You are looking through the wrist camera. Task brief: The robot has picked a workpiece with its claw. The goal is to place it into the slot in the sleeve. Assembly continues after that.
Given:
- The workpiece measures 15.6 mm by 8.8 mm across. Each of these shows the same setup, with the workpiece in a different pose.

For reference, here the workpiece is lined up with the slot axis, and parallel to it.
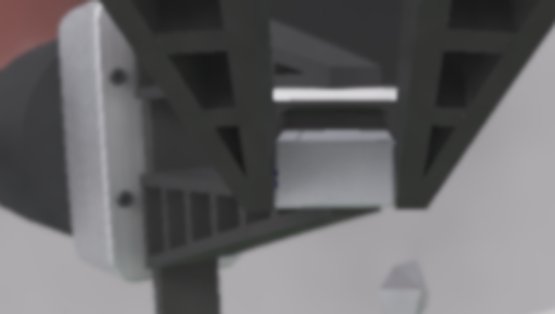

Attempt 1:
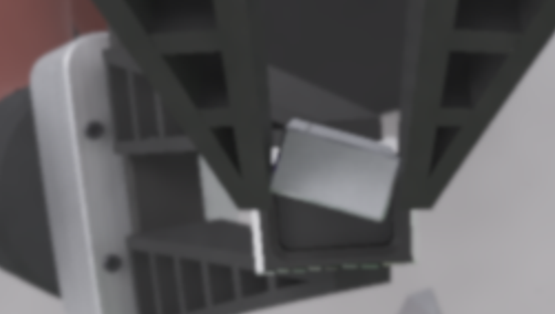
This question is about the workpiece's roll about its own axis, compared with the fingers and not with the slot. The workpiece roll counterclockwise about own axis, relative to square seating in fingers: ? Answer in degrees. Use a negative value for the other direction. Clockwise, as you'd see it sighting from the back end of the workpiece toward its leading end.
-16

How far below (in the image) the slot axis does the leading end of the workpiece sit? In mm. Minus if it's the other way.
-9.1

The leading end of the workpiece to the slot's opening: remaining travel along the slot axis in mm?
Hard to tell when looking along the axis: roughly 0 to 16 mm. A side view would settle it.

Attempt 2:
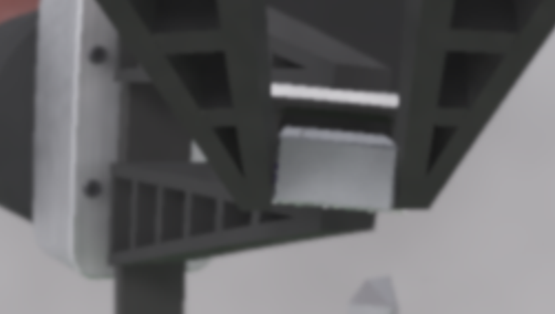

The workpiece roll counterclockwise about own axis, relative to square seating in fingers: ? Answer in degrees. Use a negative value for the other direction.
-6

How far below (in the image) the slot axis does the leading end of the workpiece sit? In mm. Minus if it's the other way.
+0.4

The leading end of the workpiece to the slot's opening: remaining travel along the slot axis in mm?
Hard to tell when looking along the axis: roughly 6 to 22 mm. A side view would settle it.

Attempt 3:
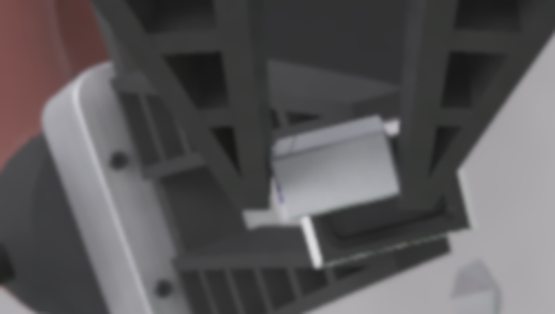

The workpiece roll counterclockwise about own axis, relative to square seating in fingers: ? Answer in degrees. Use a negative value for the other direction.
+14

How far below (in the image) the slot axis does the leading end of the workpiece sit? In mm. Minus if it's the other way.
-6.1

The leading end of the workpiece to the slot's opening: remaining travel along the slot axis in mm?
Hard to tell when looking along the axis: roughly 0 to 13 mm. A side view would settle it.

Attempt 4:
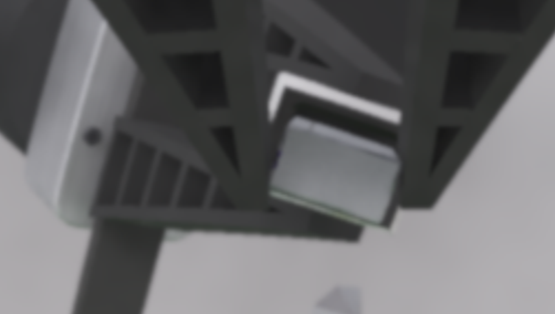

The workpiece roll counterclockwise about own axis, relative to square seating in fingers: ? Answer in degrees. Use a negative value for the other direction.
-19

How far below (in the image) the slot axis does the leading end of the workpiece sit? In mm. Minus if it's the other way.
-0.5

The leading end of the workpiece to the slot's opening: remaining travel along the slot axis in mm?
Hard to tell when looking along the axis: roughly 5 to 21 mm. A side view would settle it.

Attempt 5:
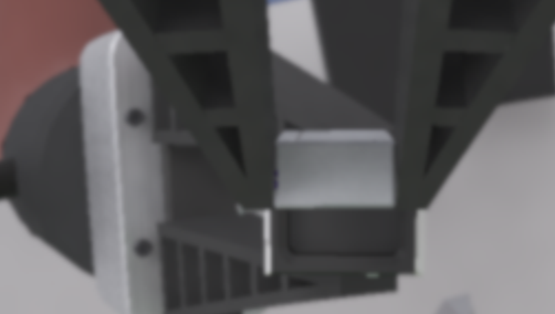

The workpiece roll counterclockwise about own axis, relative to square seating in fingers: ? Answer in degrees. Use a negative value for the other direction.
0

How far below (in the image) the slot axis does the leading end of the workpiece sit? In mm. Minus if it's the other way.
-11.2

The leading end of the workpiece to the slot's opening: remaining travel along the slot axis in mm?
Hard to tell when looking along the axis: roughly 4 to 20 mm. A side view would settle it.

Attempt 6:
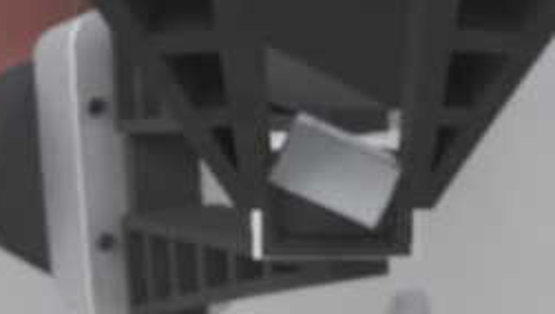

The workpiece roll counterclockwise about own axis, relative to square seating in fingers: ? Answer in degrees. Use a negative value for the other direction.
-26

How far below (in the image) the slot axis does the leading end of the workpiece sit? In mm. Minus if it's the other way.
-7.1

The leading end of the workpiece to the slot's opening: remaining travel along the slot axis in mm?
Hard to tell when looking along the axis: roughly 0 to 15 mm. A side view would settle it.

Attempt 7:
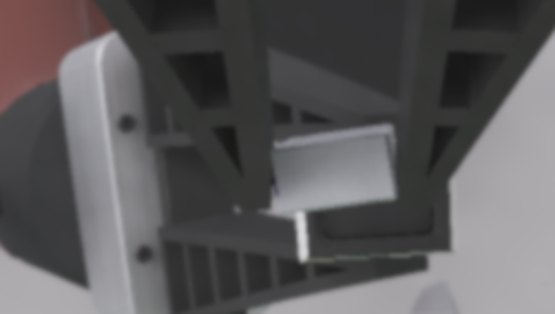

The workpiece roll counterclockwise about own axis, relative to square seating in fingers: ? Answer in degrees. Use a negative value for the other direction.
+9

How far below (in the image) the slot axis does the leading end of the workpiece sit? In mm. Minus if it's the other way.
-8.5

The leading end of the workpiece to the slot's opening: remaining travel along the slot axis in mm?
Hard to tell when looking along the axis: roughly 6 to 22 mm. A side view would settle it.
